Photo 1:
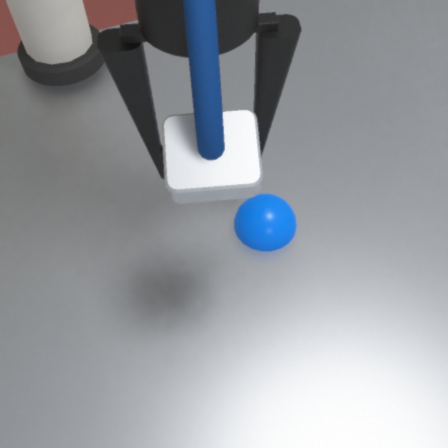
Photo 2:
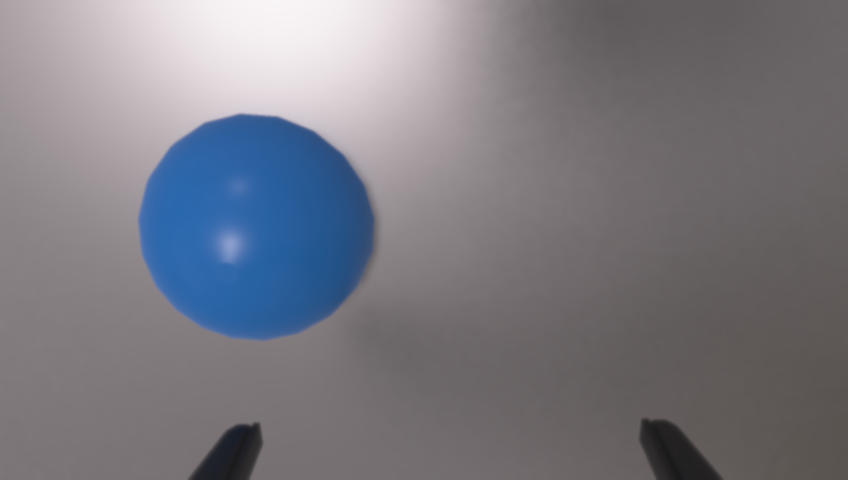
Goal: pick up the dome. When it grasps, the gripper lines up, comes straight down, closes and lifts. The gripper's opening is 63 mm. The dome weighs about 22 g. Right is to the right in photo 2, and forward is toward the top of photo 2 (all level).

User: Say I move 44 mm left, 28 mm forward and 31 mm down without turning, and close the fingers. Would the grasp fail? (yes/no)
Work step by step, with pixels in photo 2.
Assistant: Open fingertips: [66, 213] and [383, 206]
Their height above the table: 20 mm
Way in: clear.
The fingers overlap it by 4 mm from their tips.
They meet a corner or a slope.
That's too steep for friction to hold.
Answer: yes

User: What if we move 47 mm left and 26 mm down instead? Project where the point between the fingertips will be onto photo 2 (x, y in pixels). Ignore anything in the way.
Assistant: [216, 346]

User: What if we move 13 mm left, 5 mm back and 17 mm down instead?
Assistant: [380, 393]

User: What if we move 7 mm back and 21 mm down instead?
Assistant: [447, 393]
